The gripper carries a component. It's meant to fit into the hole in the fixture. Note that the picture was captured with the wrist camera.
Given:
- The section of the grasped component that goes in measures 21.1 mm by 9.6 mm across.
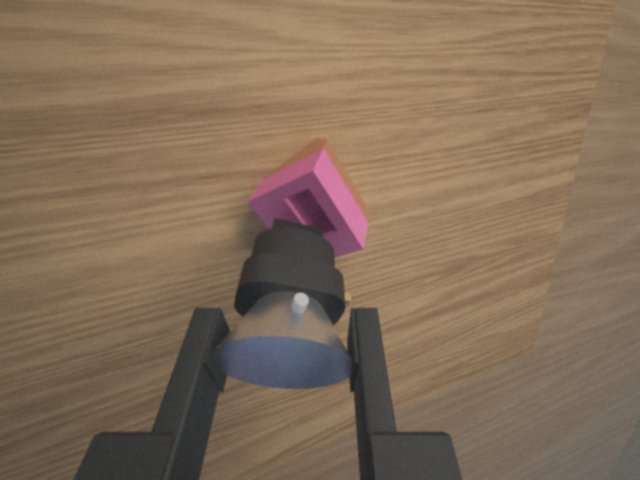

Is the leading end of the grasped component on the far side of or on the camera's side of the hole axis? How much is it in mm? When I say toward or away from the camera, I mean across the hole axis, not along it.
Far side, 8.8 mm
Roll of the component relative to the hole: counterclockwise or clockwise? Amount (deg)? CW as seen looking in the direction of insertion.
Counterclockwise, 41.2 degrees
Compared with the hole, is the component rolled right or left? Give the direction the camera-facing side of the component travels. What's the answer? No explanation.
Left
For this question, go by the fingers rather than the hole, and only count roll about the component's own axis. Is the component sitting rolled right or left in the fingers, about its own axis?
Right
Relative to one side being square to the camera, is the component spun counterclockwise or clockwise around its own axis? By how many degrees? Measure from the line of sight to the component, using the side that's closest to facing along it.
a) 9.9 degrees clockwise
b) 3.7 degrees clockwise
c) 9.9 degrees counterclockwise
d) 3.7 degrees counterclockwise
a
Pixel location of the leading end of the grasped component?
[296, 231]
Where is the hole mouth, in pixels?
[311, 215]
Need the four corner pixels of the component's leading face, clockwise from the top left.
[275, 217], [322, 228], [316, 243], [271, 233]
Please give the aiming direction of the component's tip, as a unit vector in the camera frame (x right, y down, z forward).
[0.00, -0.69, 0.72]
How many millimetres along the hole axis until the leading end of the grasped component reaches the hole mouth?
2.6 mm
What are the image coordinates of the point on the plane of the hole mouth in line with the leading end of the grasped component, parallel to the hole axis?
[298, 227]
